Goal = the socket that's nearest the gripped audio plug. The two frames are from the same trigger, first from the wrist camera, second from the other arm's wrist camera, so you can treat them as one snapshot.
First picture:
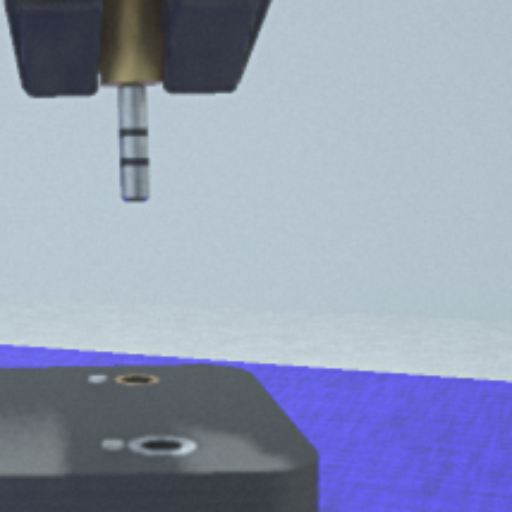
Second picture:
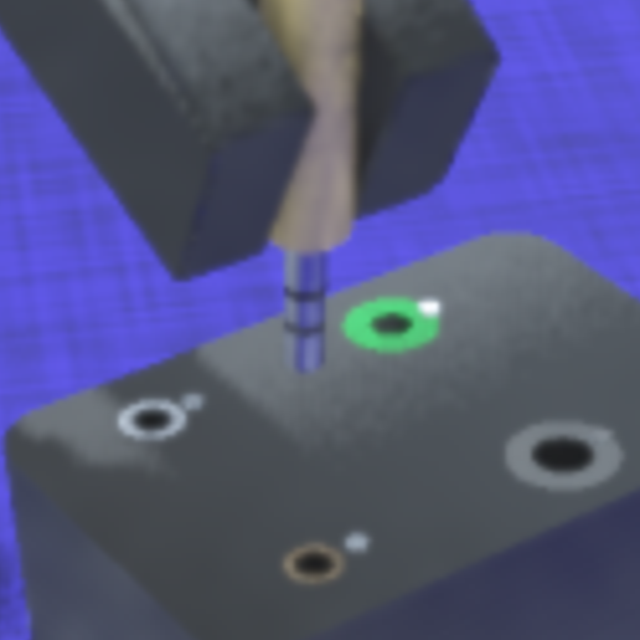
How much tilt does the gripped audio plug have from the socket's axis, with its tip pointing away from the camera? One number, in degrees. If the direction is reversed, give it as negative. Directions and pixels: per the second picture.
+4
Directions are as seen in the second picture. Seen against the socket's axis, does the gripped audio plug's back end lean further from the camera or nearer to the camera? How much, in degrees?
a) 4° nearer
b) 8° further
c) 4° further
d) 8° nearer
a
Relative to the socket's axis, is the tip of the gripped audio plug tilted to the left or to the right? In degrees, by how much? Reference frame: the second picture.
3° left
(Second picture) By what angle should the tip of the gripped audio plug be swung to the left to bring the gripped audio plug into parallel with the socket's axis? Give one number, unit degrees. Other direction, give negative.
-3
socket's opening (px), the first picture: (137, 379)
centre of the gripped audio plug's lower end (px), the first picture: (135, 201)
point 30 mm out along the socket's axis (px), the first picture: (134, 131)
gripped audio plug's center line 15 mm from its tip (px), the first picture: (131, 75)
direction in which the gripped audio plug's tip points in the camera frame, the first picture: [0.03, 1.00, 0.03]
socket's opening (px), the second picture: (314, 564)
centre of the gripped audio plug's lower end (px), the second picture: (303, 364)
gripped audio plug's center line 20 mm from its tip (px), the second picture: (307, 162)
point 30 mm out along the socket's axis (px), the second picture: (300, 280)
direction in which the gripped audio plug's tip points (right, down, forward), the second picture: [-0.03, 0.70, 0.72]
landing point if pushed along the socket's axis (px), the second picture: (313, 564)
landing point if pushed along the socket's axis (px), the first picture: (137, 380)
